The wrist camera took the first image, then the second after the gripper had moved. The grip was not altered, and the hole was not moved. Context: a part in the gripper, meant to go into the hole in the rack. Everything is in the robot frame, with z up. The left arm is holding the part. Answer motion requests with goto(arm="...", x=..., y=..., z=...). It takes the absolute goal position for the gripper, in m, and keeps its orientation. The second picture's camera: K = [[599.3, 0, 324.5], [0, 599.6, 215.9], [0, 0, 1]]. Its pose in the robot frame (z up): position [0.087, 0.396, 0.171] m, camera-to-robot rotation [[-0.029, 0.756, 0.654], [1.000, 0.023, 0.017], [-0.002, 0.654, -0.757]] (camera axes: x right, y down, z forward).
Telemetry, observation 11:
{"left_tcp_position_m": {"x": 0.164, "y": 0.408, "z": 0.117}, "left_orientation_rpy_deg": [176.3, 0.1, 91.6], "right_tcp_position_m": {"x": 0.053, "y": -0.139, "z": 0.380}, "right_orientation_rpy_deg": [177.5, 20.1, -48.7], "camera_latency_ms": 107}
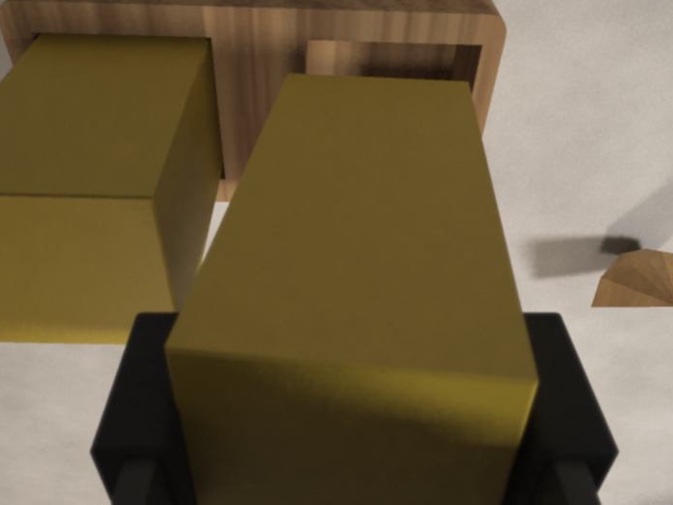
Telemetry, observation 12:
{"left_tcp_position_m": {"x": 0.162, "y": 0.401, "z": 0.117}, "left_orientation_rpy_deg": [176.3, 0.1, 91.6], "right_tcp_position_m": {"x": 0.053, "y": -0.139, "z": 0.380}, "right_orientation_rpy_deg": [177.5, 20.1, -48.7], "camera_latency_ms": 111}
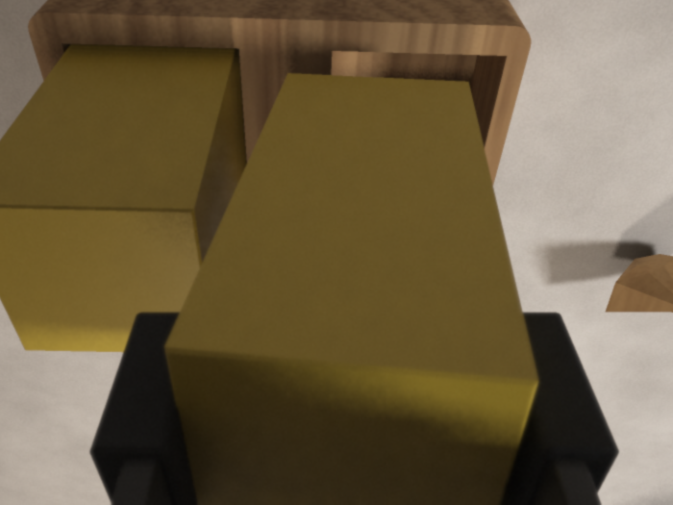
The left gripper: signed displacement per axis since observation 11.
{"x": -0.002, "y": -0.007, "z": 0.000}
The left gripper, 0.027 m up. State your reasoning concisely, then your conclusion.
Now at {"x": 0.162, "y": 0.401, "z": 0.117}
Move by {"x": 0.000, "y": 0.000, "z": 0.027}
x: 0.162 + 0.000 = 0.162
y: 0.401 + 0.000 = 0.401
z: 0.117 + 0.027 = 0.144
Final answer: goto(arm="left", x=0.162, y=0.401, z=0.144)
